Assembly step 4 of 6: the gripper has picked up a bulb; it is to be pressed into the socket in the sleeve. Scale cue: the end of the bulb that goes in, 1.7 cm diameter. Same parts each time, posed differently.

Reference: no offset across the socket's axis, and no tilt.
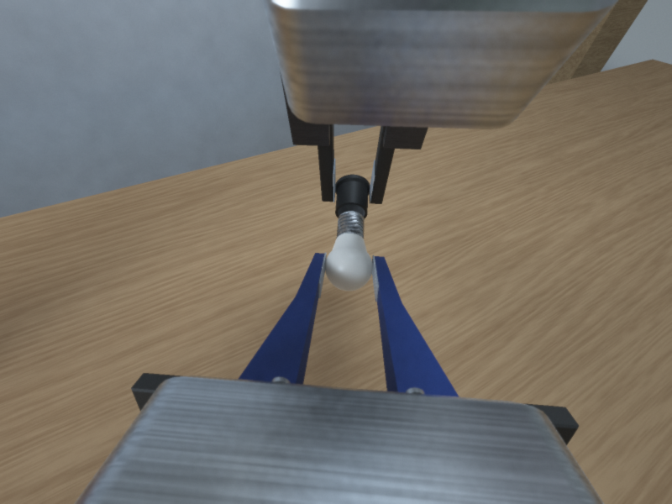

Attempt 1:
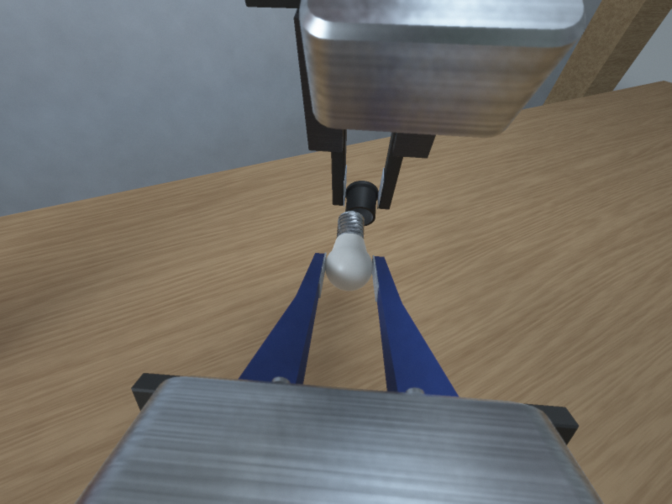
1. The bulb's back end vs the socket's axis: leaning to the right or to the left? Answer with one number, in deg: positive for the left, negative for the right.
-3
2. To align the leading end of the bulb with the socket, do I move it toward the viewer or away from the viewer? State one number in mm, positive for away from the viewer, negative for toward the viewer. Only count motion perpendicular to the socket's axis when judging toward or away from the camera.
8.7
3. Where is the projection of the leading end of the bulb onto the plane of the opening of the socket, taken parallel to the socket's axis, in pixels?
(352, 207)

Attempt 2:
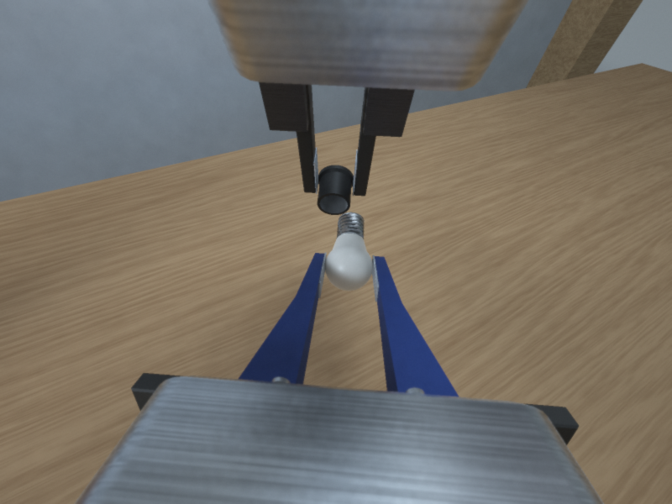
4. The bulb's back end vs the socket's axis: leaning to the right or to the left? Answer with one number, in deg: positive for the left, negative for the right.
0
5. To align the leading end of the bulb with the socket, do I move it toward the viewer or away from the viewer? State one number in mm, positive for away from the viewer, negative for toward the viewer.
-8.0
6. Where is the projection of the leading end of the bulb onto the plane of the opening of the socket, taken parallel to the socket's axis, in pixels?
(351, 213)

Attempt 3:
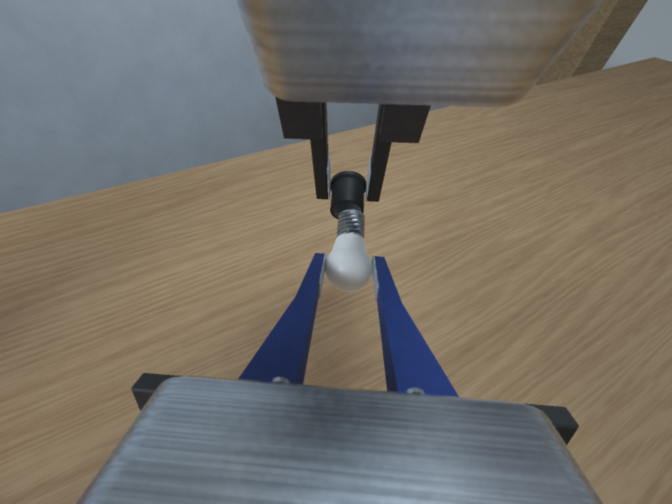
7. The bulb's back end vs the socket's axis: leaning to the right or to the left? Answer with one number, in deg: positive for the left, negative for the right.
0
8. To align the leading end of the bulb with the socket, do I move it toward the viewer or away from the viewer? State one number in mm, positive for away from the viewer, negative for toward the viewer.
-3.1
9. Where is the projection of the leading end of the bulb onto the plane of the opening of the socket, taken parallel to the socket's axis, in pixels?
(351, 214)

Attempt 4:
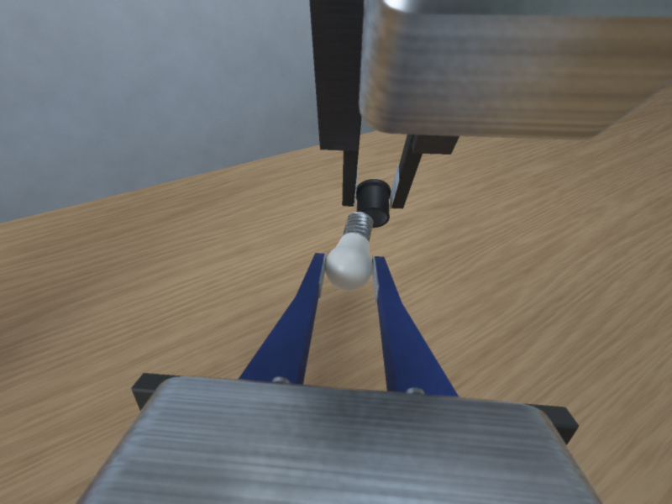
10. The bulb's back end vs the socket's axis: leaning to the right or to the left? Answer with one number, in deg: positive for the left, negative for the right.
10
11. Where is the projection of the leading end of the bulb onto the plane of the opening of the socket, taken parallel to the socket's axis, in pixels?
(360, 218)
